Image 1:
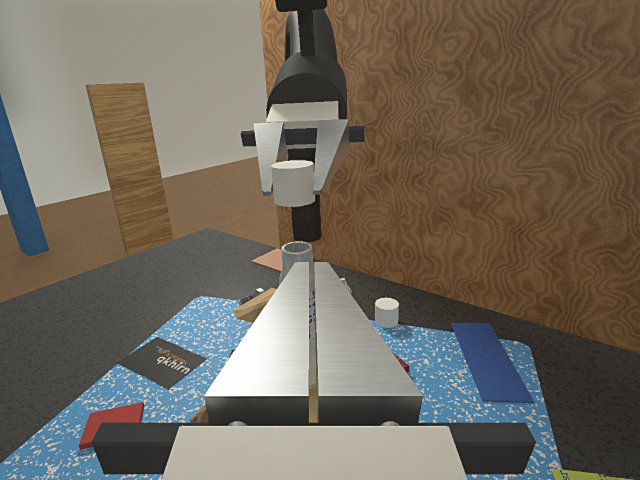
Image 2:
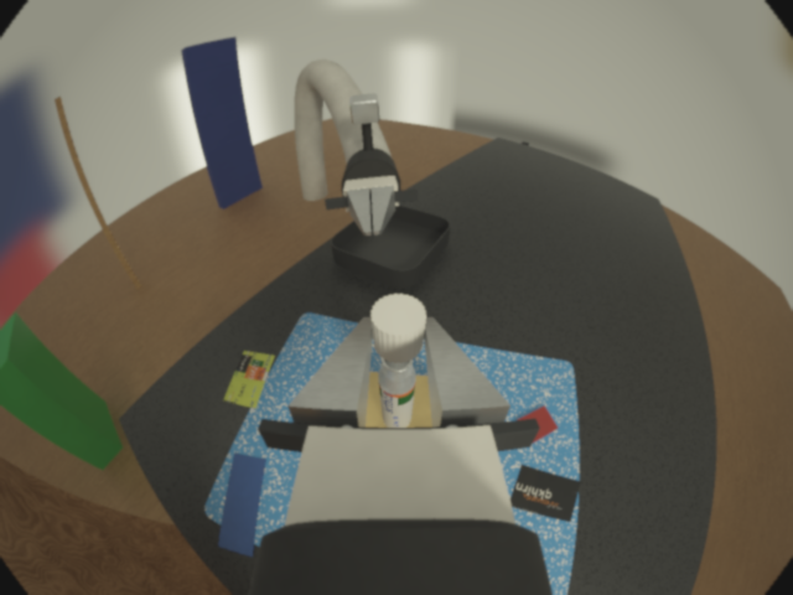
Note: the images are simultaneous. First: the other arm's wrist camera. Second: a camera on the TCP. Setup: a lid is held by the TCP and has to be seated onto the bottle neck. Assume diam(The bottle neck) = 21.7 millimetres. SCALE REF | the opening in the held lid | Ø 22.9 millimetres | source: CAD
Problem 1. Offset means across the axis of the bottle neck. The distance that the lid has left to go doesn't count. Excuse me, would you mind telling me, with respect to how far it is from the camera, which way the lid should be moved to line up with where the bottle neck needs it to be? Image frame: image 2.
Farther from the camera
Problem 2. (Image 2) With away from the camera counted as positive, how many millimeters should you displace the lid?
9.2 mm
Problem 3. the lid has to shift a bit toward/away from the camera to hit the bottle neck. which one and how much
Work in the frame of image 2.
away, 9.2 mm
